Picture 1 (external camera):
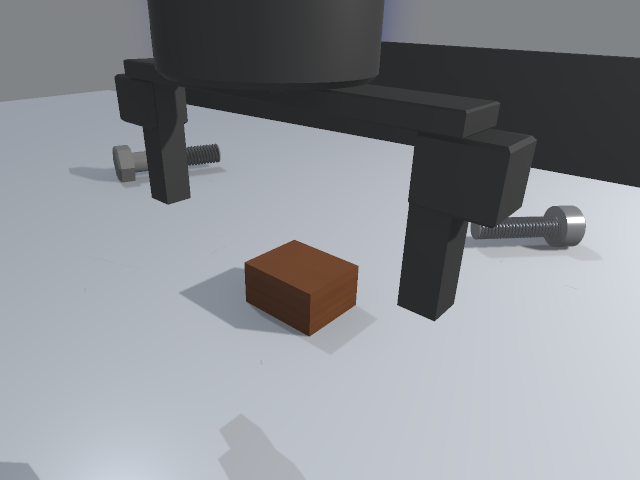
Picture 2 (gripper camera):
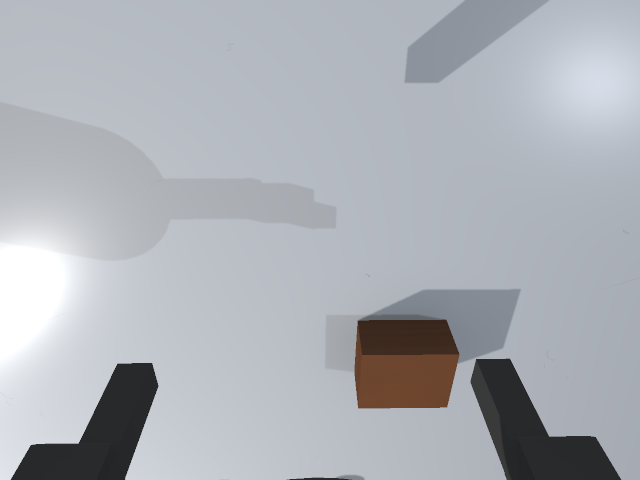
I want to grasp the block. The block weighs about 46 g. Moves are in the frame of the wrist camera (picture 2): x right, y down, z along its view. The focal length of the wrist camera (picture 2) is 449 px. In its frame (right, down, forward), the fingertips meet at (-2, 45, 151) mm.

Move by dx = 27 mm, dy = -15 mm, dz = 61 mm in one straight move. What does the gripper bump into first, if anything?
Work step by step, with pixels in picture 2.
Path of the gripper's tip: (315, 372) to (373, 302)
Height above the table: 80 mm to 21 mm
Nothing is in the way.
Answer: Nothing

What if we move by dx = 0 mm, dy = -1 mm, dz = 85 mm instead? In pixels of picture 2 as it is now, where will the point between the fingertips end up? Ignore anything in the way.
(316, 323)

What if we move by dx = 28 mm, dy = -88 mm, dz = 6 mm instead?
(396, 115)

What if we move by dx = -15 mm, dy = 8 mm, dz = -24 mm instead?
(260, 423)

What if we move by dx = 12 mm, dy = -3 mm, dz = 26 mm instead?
(345, 346)

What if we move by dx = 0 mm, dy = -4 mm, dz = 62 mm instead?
(316, 324)

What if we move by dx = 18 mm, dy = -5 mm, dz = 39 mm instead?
(358, 332)

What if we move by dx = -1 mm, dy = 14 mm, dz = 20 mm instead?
(312, 392)
